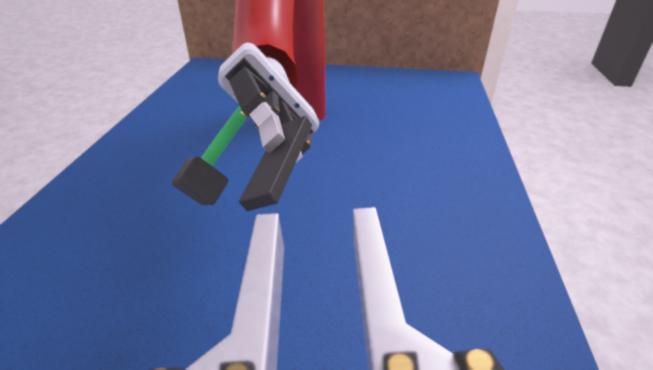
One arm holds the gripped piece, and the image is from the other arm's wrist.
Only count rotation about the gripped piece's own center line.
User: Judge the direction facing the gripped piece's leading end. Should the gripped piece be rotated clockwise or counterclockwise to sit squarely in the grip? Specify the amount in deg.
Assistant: counterclockwise, 9°
